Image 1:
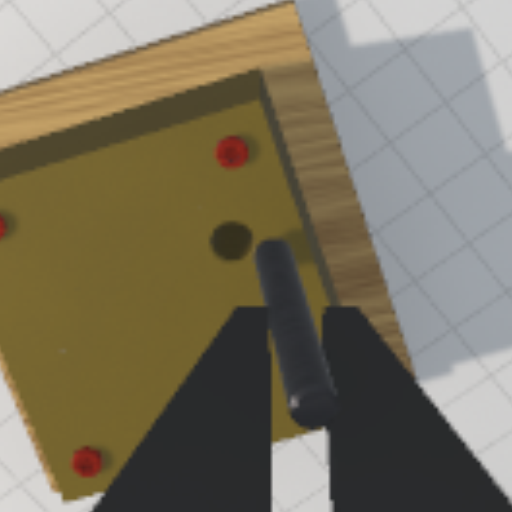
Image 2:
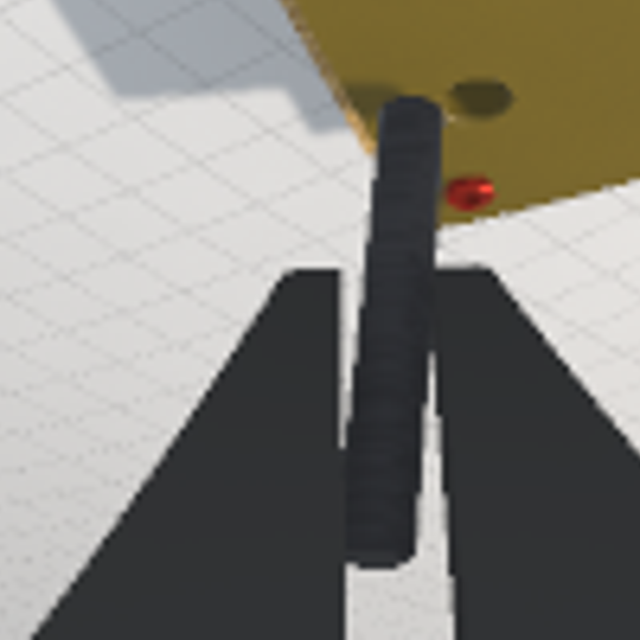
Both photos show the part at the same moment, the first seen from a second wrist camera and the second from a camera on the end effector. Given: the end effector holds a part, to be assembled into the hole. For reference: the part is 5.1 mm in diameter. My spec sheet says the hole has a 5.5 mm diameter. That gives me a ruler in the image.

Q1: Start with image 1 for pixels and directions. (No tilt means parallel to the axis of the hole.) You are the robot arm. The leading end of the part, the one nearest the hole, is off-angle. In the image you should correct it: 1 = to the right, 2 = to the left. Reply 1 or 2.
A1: 1

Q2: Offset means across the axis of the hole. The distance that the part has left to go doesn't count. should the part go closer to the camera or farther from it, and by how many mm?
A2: closer to the camera, 0.9 mm

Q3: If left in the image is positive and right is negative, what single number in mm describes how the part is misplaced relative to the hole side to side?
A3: -5.3 mm

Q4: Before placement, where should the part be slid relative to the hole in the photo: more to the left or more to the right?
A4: It should be slid more to the left.

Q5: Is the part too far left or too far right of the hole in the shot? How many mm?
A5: Right, 5.3 mm
